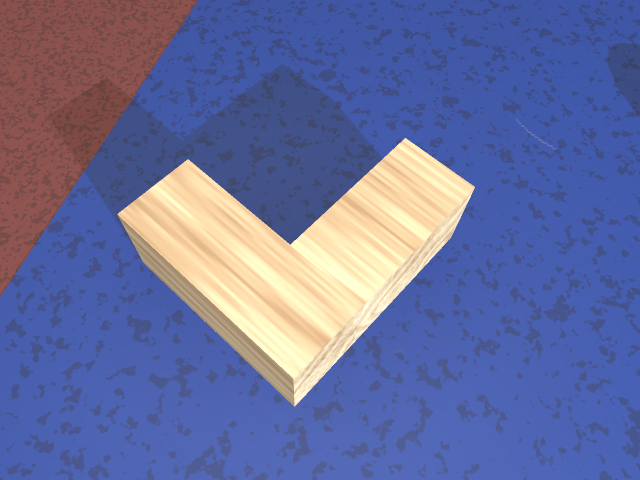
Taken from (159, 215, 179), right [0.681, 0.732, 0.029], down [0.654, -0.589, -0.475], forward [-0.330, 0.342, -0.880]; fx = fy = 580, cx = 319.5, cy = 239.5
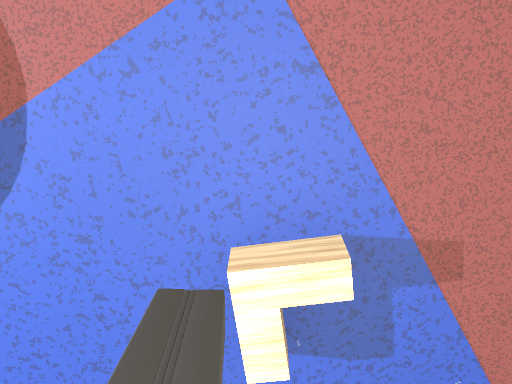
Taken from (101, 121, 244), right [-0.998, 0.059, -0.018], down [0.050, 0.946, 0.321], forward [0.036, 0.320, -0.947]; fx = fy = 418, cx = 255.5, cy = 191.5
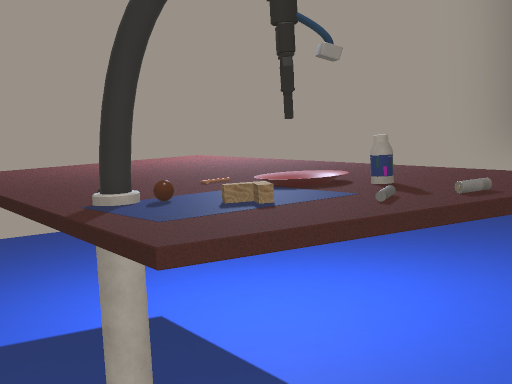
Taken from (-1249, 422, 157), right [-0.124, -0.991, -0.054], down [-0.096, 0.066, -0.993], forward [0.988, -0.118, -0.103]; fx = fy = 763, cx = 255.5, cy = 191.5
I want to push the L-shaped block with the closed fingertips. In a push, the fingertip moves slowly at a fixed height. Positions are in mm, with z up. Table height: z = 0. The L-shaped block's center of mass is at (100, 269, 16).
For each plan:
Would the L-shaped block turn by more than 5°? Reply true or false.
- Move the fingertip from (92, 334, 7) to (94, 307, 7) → false
